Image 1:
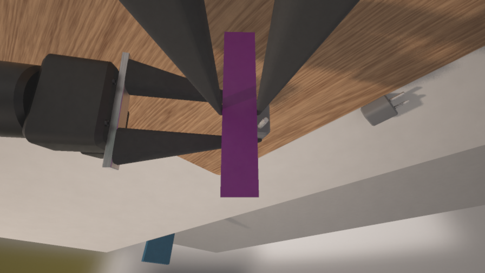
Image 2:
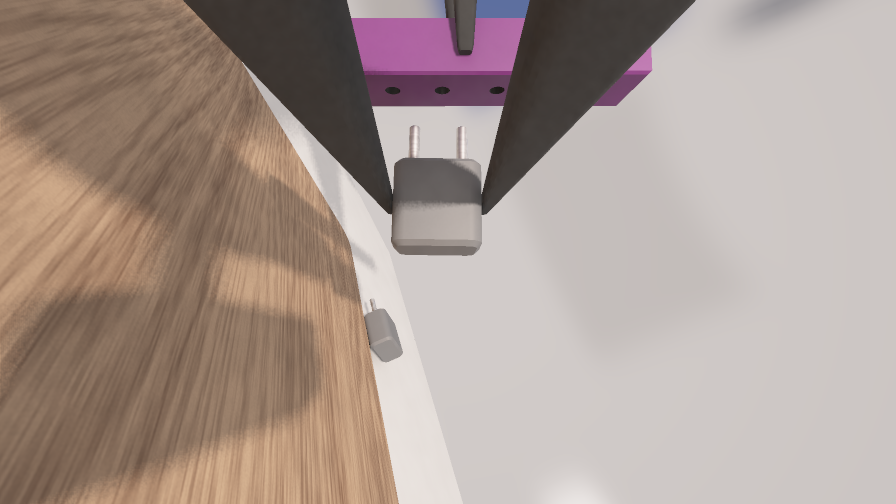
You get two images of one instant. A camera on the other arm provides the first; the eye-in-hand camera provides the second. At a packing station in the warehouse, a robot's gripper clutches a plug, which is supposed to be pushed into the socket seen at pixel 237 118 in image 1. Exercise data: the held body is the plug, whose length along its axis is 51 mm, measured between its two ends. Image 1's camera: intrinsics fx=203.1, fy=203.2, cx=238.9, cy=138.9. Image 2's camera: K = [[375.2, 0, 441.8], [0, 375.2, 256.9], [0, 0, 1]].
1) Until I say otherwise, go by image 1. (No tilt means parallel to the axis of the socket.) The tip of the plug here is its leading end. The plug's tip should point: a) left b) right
a
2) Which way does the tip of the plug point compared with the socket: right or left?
Right
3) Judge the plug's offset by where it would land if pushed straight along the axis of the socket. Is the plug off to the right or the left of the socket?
It's off to the right.
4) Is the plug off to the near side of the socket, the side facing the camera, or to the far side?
far
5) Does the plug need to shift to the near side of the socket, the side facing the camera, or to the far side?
near
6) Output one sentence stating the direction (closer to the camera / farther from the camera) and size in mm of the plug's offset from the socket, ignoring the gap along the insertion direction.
The plug is 15 mm farther from the camera.
